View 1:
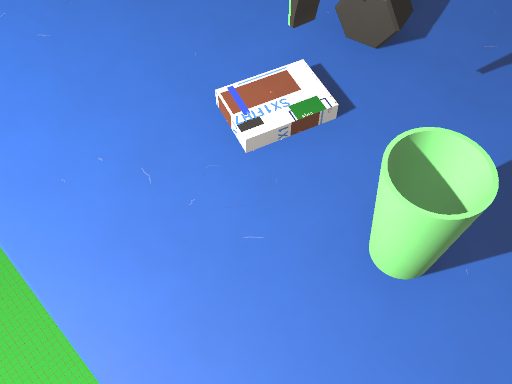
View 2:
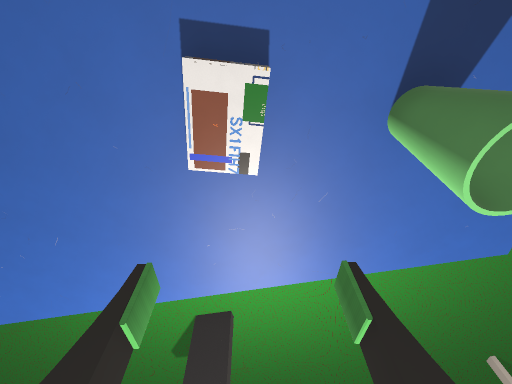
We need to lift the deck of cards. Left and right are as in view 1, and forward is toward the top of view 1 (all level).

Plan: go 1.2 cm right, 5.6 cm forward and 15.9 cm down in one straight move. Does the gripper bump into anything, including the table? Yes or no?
Yes
